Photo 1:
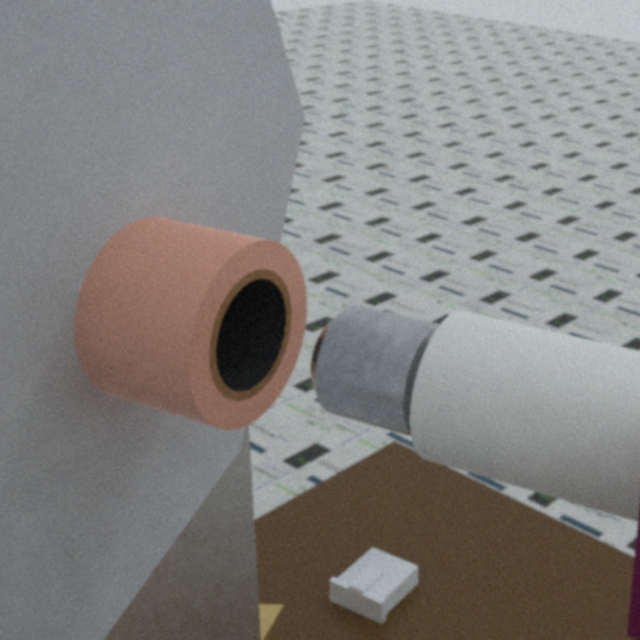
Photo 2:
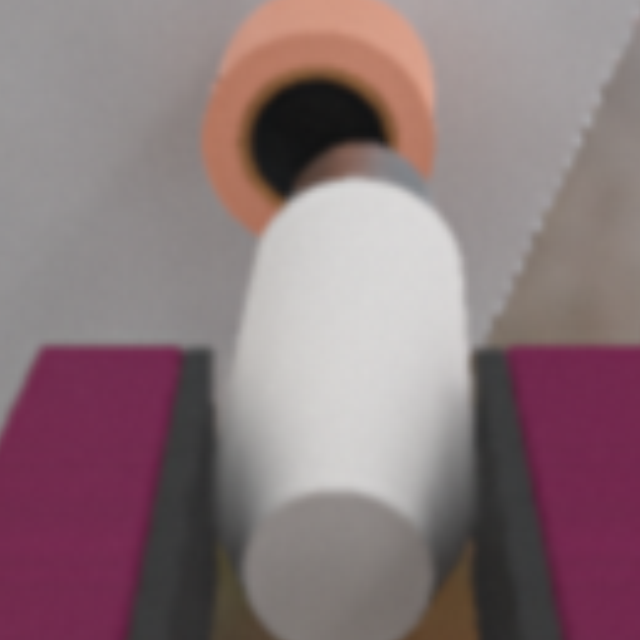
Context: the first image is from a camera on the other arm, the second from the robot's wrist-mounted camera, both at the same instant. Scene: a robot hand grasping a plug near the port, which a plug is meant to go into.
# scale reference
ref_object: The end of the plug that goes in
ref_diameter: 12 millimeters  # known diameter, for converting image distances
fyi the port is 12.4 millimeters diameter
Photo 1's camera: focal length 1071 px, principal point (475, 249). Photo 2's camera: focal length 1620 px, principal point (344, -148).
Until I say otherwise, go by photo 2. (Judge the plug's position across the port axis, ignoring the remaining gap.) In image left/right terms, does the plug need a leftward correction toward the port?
Yes

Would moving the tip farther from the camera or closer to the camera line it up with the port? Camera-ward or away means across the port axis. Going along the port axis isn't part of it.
closer

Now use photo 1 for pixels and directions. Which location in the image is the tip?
(332, 355)

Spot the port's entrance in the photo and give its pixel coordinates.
(252, 335)

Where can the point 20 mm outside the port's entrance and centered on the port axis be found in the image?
(416, 376)

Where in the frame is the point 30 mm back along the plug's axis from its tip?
(592, 423)

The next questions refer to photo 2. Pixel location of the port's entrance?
(318, 143)

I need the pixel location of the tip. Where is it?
(363, 204)

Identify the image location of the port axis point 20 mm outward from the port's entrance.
(304, 237)

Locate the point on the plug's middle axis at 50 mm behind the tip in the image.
(338, 574)

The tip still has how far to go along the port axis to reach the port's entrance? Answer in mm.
7.4 mm

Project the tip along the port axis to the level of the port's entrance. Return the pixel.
(365, 171)

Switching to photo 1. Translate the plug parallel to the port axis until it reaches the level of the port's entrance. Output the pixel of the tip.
(276, 341)
